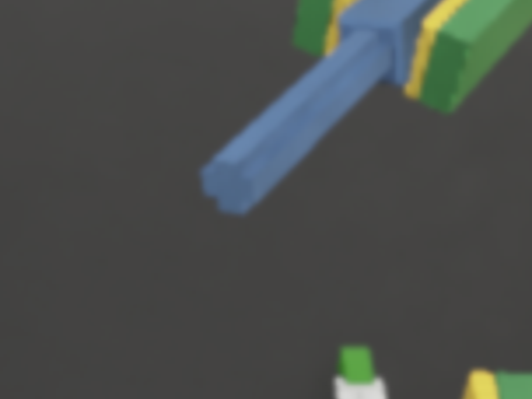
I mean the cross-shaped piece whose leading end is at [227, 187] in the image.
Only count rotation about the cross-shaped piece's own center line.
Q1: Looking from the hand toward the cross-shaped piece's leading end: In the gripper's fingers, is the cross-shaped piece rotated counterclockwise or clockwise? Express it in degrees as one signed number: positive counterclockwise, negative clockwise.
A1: -17.5

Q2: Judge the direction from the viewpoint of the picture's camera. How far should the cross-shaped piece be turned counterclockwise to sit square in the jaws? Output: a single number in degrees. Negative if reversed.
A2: -17.5

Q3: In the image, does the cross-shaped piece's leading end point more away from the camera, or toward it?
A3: toward

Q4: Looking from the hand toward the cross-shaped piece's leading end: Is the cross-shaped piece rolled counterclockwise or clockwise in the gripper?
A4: clockwise

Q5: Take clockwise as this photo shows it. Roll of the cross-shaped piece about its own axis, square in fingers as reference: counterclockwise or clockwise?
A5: counterclockwise
